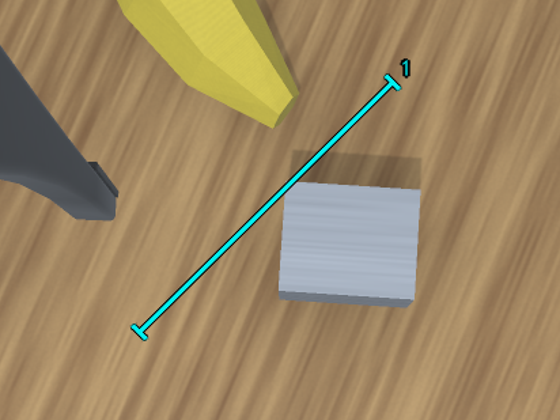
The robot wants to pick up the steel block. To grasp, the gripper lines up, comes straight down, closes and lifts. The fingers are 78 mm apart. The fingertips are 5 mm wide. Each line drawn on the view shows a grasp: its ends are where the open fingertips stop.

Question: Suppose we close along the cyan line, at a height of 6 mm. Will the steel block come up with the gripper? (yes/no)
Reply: no
